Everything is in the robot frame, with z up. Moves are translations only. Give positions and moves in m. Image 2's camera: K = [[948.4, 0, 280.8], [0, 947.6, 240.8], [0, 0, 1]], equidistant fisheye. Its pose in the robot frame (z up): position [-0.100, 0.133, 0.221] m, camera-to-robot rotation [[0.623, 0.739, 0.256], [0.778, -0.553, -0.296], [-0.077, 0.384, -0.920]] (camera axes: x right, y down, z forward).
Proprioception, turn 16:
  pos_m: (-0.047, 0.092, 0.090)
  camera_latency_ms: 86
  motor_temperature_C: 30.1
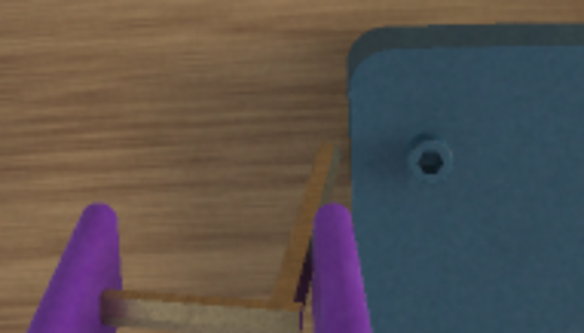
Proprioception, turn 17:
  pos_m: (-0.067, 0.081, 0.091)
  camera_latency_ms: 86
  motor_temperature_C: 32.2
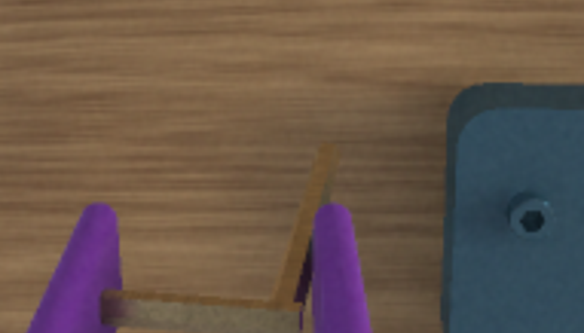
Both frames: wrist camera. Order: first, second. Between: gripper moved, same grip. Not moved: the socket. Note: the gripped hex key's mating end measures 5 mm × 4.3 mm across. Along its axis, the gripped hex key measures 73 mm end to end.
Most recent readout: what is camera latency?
86 ms

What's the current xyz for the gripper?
(-0.067, 0.081, 0.091)
